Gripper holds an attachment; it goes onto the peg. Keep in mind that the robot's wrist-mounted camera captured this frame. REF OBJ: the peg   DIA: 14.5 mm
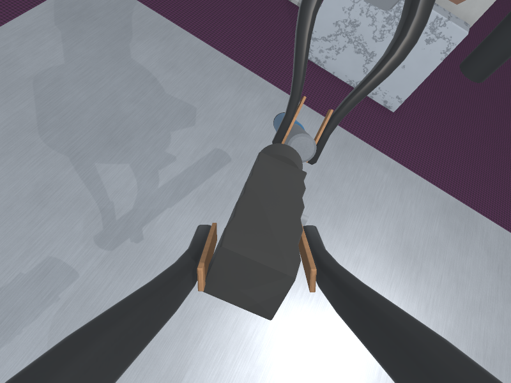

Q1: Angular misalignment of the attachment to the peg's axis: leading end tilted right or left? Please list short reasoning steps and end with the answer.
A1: Leading end at (278, 165)
50 mm back along its center line: (264, 220)
If it were straight, that would be at (287, 199)
The difference has a component of 23.0 px left
At about 3.18 px/mm, that's 23.0 / 3.18 = 7.2 mm
Its tail end leans asin(7.2 / 50) = 8° that way, so its leading end points right
Answer: right
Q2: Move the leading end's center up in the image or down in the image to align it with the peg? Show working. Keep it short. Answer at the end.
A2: Leading end at (278, 165), peg at (302, 148)
Gap along the axis ≈ 19.7 mm
Pushed straight on, it lands at (276, 157)
Its miss has a component of 9.0 px down in the image
Scale that way ≈ 2.02 px/mm
Offset = 9.0 / 2.02 = 4.5 mm
Answer: up
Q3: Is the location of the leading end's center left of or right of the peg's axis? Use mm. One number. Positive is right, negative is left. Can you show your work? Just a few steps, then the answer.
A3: Leading end at (278, 165), peg at (302, 148)
Gap along the axis ≈ 19.7 mm
Pushed straight on, it lands at (276, 157)
Its miss has a component of 25.1 px left
Scale that way ≈ 2.04 px/mm
Offset = 25.1 / 2.04 = 12.3 mm
Answer: -12.3
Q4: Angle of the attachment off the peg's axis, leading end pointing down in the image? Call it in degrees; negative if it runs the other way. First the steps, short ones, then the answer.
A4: Leading end at (278, 165)
50 mm back along its center line: (264, 220)
If it were straight, that would be at (287, 199)
The difference has a component of 22.2 px down in the image
At about 3.02 px/mm, that's 22.2 / 3.02 = 7.4 mm
Its tail end leans asin(7.4 / 50) = 9° that way, so its leading end points up in the image
Answer: -9
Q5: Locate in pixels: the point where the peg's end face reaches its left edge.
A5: (289, 148)
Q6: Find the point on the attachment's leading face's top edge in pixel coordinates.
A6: (279, 143)
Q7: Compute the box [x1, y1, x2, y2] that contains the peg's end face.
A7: [289, 136, 314, 160]
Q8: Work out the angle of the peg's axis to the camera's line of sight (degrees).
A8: 11
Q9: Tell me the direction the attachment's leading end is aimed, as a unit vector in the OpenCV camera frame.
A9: [0.15, -0.41, 0.90]
